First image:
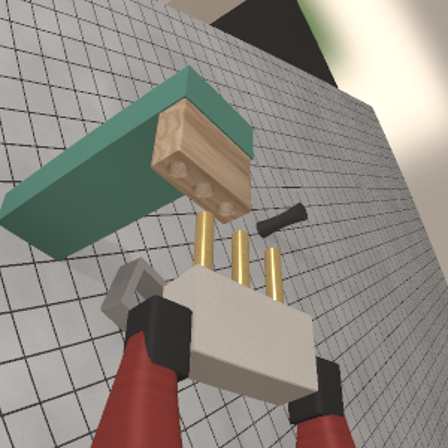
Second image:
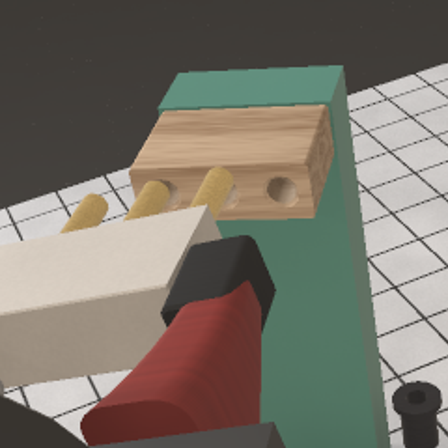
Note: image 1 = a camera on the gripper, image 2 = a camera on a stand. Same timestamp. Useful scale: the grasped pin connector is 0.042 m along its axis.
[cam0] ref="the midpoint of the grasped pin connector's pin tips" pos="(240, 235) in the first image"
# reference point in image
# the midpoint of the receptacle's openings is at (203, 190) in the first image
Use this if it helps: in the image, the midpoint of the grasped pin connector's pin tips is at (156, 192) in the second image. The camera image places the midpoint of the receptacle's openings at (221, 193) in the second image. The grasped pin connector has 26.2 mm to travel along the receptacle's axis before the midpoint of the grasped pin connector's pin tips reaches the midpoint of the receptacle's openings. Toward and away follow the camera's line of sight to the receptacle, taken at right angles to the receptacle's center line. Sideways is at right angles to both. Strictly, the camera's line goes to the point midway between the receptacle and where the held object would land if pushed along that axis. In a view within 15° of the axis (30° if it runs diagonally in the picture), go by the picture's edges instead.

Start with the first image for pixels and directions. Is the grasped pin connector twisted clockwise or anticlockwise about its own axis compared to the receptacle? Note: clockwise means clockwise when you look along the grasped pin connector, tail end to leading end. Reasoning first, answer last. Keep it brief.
Across its leading end, its midline runs from (198, 213) to (277, 255)
Matched to the receptacle, that would run from (206, 208) to (270, 259)
So it's rolled about 11° anticlockwise
=> Anticlockwise
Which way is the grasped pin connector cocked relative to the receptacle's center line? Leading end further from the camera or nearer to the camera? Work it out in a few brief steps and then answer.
Leading end at (240, 235)
30 mm back along its center line: (241, 335)
If it were straight, that would be at (240, 337)
The difference has a component of 1.6 px nearer to the camera
At about 1.79 px/mm, that's 1.6 / 1.79 = 0.9 mm
Its tail end leans asin(0.9 / 30) = 2° that way, so its leading end points further from the camera
=> Further
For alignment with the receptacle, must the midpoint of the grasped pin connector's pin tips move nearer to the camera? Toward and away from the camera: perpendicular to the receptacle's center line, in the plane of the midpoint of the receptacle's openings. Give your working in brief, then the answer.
The first image: leading end at (240, 235), receptacle at (203, 190)
The second image: leading end at (156, 192), receptacle at (221, 193)
Let g be the gap along the axis, d the offset away from the first image's camera, and s the offset to the right in the first image
s ≈ 11.2 mm
In the first image it looks 11.6 mm out along the axis: 0.76 g + 0.65 d - 0.03 s = 11.6
In the second image it looks -10.1 mm across the axis (right is positive): 0.99 d + 0.17 s = -10.1
Solving: g = 26.1 mm, d = -12.1 mm
=> No
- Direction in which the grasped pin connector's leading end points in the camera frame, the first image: [-0.01, -0.70, 0.71]
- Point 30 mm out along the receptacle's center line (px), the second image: (181, 283)
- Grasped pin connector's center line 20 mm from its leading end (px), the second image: (118, 256)
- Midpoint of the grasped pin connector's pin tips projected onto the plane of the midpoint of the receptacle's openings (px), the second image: (195, 119)
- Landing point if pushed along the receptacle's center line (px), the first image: (240, 164)
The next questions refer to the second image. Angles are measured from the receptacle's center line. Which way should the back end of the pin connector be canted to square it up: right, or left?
It should be canted right.
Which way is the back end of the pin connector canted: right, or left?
It's canted left.
